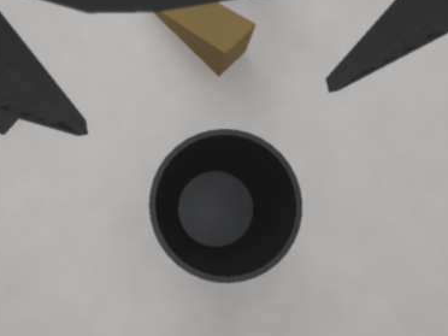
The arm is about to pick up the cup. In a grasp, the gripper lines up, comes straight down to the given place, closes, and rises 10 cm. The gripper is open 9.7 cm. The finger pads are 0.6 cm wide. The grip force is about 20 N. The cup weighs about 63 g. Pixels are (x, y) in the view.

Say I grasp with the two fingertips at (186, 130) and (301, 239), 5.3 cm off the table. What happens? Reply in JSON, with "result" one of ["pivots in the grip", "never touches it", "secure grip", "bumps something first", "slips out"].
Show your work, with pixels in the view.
Way in: clear.
The fingers overlap it by 2.1 cm from their tips.
Width at the pads: 8.0 cm
Once gripped, the pads press on it about 20° from head-on.
Weight: about 63 g
Center of mass: (219, 206), 1.8 cm horizontally from the middle of where it's gripped
The pads can hold that.
Answer: {"result": "secure grip"}
